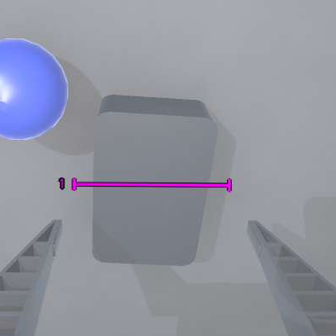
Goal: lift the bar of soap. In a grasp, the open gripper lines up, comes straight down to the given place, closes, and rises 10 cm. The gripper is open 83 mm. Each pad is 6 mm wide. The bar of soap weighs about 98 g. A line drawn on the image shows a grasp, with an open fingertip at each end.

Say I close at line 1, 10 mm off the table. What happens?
It's held firmly, and lifts cleanly.
